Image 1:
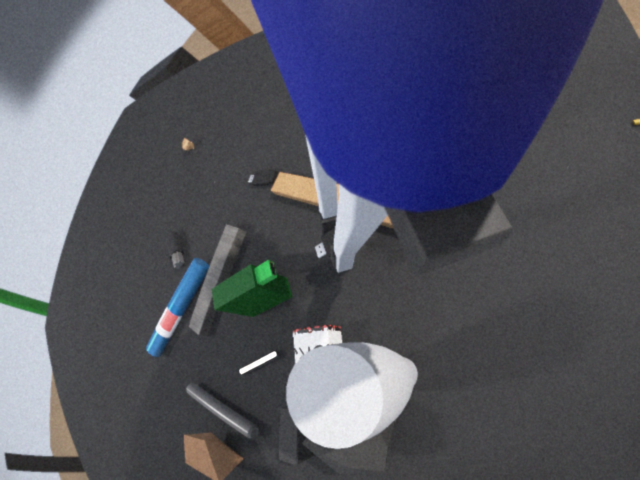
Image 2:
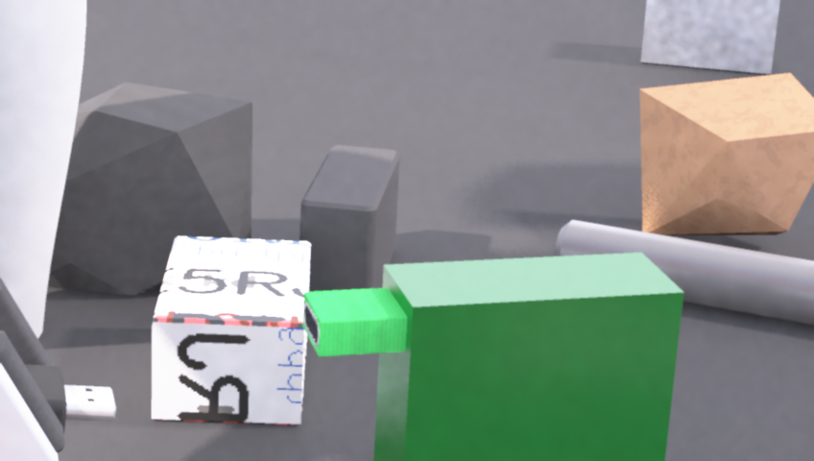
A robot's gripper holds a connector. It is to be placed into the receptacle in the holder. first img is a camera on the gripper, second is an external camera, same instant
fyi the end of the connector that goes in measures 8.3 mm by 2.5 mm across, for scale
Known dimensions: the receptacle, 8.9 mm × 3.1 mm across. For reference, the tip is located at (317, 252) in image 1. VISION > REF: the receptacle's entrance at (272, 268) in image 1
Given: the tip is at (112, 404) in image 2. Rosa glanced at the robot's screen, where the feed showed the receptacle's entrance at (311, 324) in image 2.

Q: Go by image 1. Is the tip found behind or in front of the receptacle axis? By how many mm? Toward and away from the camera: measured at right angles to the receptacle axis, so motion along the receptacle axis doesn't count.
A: Behind, 9.1 mm

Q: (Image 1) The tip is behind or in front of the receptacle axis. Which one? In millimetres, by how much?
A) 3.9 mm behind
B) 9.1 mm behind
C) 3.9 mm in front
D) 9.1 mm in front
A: B

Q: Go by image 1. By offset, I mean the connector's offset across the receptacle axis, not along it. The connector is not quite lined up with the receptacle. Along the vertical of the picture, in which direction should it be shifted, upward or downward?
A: Upward

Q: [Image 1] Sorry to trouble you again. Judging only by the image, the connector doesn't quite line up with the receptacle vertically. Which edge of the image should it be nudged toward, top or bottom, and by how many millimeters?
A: Top, 5.4 mm

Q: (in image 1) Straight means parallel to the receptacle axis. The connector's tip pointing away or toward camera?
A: away
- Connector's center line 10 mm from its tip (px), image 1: (329, 244)
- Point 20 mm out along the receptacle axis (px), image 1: (297, 253)
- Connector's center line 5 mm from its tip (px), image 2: (76, 402)
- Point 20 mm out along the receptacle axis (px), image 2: (171, 331)
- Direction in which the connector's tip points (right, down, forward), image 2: [0.96, 0.08, 0.26]
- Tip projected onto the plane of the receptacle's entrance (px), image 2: (309, 391)
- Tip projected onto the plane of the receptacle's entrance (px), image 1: (282, 272)

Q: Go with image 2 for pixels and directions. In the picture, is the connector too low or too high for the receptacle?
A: It's too low in the picture.

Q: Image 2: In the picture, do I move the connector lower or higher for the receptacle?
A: Move it higher in the picture.

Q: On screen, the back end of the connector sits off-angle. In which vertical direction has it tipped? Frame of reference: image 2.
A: Up
